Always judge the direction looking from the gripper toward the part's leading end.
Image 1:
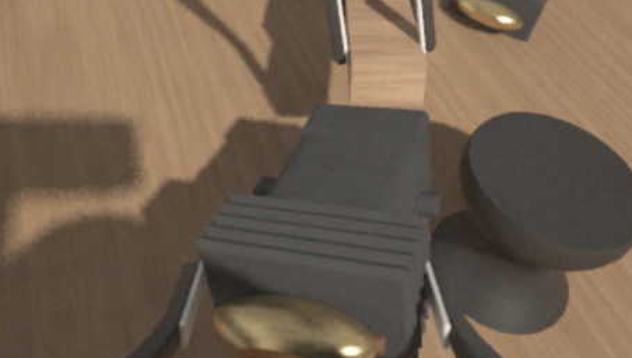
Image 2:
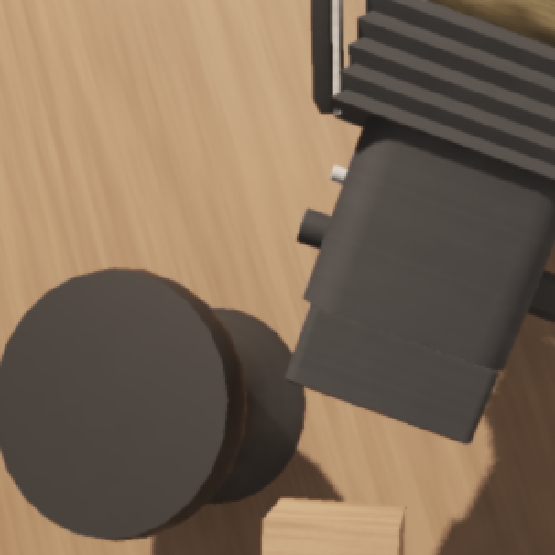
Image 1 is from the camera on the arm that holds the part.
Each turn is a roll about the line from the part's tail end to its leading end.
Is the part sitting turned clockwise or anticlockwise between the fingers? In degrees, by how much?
anticlockwise, 7 degrees

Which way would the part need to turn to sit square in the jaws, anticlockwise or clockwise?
clockwise
